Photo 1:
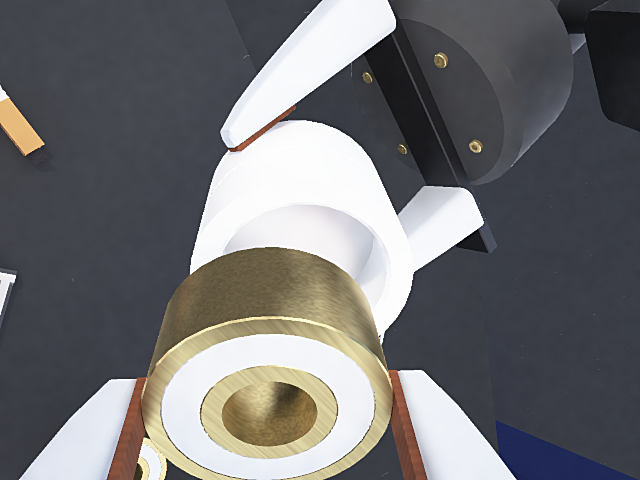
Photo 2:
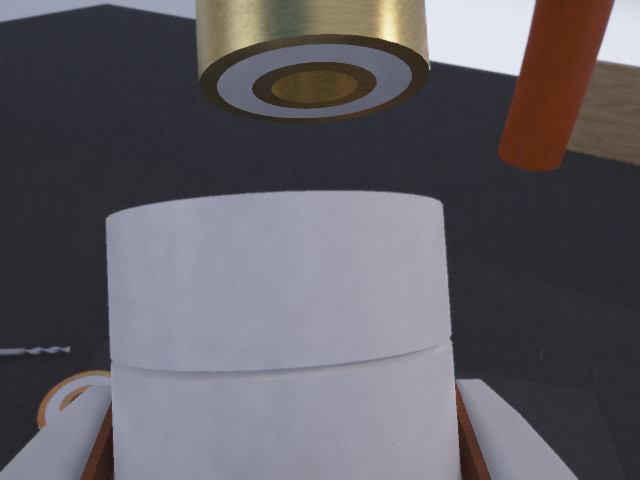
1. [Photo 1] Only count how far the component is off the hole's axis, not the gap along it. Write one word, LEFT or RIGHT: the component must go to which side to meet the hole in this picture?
RIGHT

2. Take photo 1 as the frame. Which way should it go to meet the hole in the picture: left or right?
Right

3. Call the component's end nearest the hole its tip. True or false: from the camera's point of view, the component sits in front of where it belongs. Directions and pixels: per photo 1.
True

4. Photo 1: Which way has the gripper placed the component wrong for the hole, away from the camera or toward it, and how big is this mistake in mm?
Toward the camera, 5.1 mm.

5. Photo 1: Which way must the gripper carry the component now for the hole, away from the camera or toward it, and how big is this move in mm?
Away from the camera, 5.1 mm.
